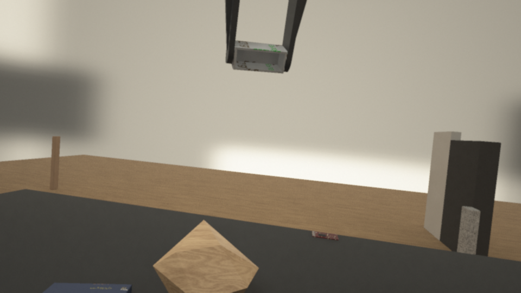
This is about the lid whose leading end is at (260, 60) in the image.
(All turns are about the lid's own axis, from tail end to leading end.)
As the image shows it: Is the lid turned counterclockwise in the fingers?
Yes
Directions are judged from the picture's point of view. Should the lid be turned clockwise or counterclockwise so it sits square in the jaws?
Clockwise
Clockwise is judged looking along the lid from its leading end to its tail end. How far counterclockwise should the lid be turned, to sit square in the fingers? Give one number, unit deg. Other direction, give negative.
-4
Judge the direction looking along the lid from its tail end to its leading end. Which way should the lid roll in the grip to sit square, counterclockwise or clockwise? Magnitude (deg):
4° counterclockwise
